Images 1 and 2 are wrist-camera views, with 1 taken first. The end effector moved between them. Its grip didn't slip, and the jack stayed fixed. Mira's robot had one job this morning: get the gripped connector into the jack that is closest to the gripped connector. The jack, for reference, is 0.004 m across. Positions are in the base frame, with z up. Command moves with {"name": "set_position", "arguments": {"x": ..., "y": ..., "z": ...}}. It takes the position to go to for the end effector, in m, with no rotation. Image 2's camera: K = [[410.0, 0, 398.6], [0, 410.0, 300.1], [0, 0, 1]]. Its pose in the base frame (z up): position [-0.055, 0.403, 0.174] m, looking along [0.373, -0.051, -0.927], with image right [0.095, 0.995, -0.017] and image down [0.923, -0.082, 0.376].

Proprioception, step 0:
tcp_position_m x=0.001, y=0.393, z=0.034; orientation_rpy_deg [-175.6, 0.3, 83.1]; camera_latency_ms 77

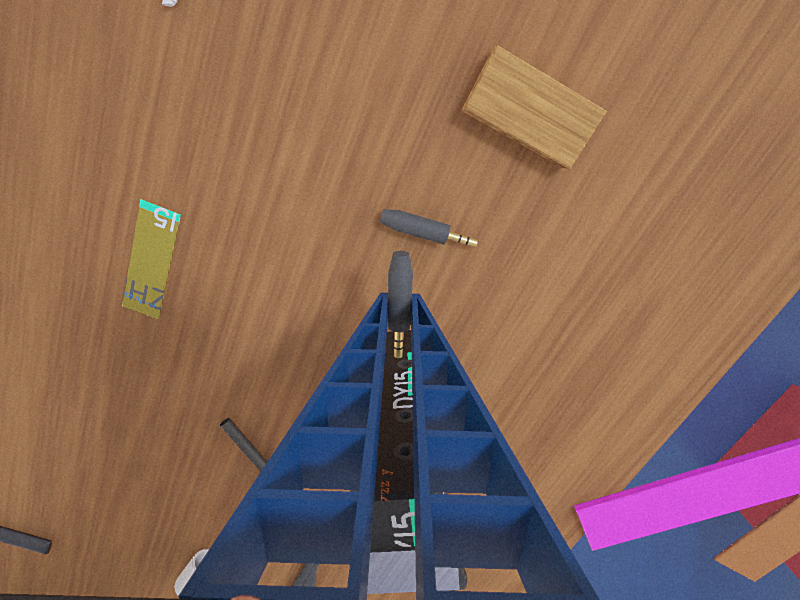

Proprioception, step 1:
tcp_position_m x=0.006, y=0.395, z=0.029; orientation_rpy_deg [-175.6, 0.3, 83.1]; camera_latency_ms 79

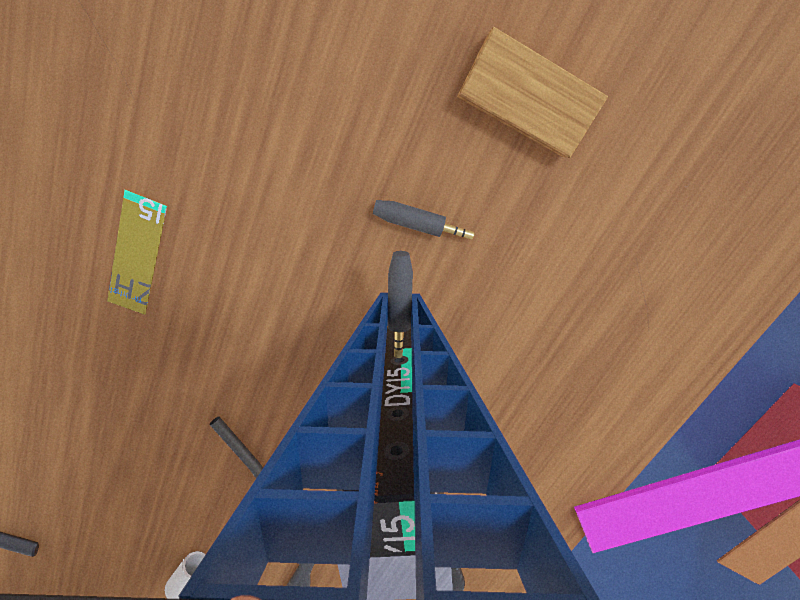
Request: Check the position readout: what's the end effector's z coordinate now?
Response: 0.029
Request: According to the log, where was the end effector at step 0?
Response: x=0.001, y=0.393, z=0.034
